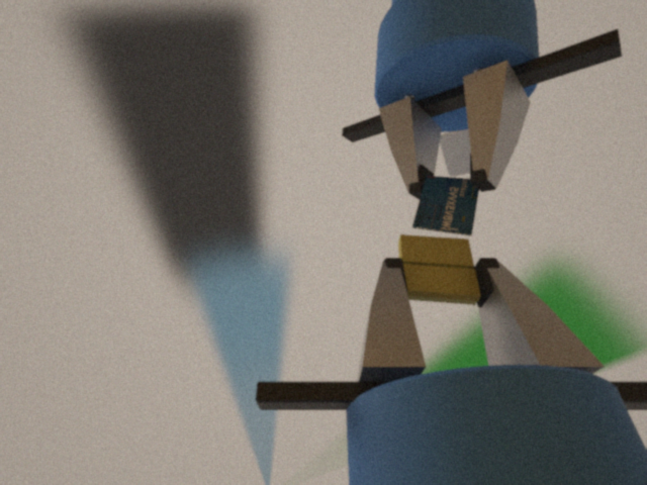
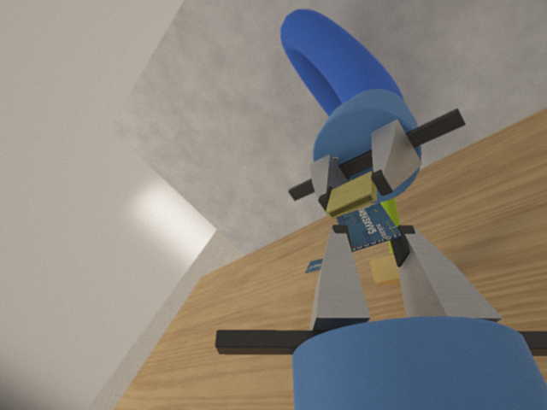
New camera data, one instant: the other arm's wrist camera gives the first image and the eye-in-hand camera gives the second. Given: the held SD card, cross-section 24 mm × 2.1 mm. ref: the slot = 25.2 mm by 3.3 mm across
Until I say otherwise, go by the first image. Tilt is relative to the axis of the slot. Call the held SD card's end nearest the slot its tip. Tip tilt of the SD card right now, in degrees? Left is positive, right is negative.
+16°

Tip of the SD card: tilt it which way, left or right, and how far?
16° to the right

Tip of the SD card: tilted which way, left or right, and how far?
16° to the left

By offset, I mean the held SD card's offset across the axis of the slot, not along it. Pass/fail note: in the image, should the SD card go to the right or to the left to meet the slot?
To the left

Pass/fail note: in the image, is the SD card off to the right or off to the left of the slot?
Off to the right

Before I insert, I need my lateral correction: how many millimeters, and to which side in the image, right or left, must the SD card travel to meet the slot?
4.0 mm, left

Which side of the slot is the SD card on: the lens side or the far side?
the lens side

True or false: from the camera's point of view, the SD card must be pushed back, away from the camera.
True
